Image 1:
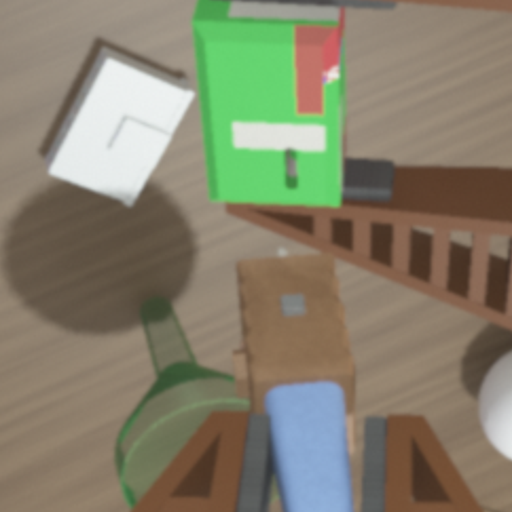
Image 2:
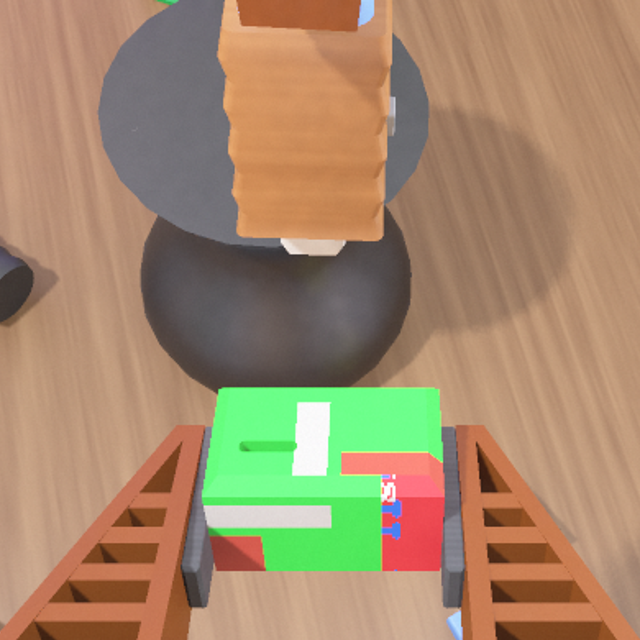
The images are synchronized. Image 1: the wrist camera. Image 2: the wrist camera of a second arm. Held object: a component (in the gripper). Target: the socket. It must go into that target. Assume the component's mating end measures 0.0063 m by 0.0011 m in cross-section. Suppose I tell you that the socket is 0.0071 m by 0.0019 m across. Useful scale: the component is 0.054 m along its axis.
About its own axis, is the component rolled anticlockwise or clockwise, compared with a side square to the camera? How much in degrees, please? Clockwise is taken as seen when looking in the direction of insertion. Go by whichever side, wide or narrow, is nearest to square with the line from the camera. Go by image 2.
clockwise, 3 deg

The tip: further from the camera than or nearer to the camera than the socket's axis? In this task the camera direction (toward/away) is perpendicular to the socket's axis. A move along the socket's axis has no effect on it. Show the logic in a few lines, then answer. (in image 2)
Image 2: tip at (313, 251), socket at (267, 446)
Image 1: tip at (281, 263), socket at (290, 169)
Let g be the gap along the axis, d the offset away from image 2's camera, and s the offset to the right in image 2
s ≈ 6.8 mm
In image 2 it looks 18.6 mm out along the axis: 0.71 g + 0.71 d - 0.03 s = 18.6
In image 1 it looks 0.7 mm across the axis (right is positive): -0.96 d - 0.28 s = 0.7
Solving: g = 29.2 mm, d = -2.7 mm
So: nearer

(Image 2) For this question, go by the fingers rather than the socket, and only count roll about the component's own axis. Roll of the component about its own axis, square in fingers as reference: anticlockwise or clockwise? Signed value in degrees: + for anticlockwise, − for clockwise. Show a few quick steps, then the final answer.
Across its tip, its midline runs from (288, 251) to (337, 252)
Square in the fingers, that would run from (288, 250) to (337, 252)
So it's rolled about 0°
So: 0

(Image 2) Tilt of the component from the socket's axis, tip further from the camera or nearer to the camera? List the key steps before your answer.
Tip at (313, 251)
20 mm back along its center line: (309, 78)
If it were straight, that would be at (301, 53)
The difference has a component of 21.2 px nearer to the camera
At about 5.58 px/mm, that's 21.2 / 5.58 = 3.8 mm
Its rear end leans asin(3.8 / 20) = 11° that way, so its tip points further from the camera
So: further

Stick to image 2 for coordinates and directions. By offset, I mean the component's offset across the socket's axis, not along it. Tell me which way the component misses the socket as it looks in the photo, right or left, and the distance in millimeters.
Right, 6.8 millimeters

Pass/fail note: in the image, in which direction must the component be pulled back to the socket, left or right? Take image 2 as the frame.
Left

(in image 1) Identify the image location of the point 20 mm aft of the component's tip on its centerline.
(298, 372)

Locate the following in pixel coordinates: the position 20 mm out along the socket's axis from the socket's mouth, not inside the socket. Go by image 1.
(276, 259)

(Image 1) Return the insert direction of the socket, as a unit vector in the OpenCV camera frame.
[0.04, -0.74, 0.67]

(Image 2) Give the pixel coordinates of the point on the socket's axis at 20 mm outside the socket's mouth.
(252, 314)

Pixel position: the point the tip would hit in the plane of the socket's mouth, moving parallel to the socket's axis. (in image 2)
(325, 457)

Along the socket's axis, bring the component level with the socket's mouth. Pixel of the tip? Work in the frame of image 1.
(302, 126)

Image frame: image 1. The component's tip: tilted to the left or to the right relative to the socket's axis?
left

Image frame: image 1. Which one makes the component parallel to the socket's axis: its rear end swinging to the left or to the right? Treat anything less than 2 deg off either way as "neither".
left
